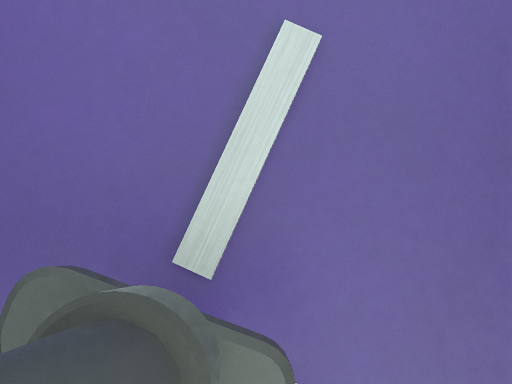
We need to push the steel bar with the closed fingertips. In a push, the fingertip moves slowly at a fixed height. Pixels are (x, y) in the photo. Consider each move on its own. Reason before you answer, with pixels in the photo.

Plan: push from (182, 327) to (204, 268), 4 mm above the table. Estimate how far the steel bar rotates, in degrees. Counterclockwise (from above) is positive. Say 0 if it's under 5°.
Center of mass: (248, 148)
The line of the push goes through the center of mass.
That leaves almost no lever to turn it.
Answer: 0

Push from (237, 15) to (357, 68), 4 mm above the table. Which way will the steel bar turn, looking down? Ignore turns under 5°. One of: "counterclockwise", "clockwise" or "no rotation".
Center of mass: (248, 148)
Looking along the push, its line passes 80 mm left of the center of mass.
Pushing on the left turns it clockwise.
Answer: clockwise

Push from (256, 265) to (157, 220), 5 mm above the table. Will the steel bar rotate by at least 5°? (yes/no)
Center of mass: (248, 148)
Looking along the push, its line passes 68 mm left of the center of mass.
Pushing on the left turns it clockwise.
Answer: yes

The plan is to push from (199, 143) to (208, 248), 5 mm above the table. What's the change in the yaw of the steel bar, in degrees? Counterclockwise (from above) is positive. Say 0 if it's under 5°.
Center of mass: (248, 148)
Looking along the push, its line passes 32 mm right of the center of mass.
Pushing on the right turns it counterclockwise.
Answer: 13

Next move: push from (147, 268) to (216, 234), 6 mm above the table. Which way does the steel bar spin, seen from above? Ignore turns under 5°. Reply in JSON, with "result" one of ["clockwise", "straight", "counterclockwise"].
Center of mass: (248, 148)
Looking along the push, its line passes 41 mm right of the center of mass.
Pushing on the right turns it counterclockwise.
Answer: {"result": "counterclockwise"}
